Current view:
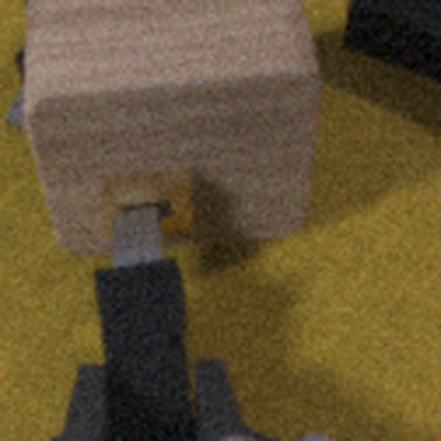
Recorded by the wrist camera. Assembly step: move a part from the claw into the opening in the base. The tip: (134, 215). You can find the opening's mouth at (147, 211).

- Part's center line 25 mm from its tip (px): (142, 301)
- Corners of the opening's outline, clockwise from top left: (122, 206), (171, 201), (172, 216), (124, 221)
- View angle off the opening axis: 45 degrees
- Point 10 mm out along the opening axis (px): (150, 242)
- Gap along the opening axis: 0.7 mm
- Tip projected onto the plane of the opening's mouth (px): (134, 213)
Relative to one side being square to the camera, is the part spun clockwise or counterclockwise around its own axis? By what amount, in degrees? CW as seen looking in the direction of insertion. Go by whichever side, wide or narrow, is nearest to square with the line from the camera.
8 degrees counterclockwise
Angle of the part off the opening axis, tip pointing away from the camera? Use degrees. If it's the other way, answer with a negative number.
-7
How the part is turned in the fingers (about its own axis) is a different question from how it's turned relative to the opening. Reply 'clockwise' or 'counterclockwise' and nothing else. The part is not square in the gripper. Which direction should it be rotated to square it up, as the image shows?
clockwise
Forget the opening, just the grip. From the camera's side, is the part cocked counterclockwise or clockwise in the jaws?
counterclockwise
